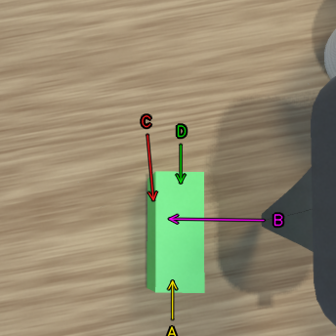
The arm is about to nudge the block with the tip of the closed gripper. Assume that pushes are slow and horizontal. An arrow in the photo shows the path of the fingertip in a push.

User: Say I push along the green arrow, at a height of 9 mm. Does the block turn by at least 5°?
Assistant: No.
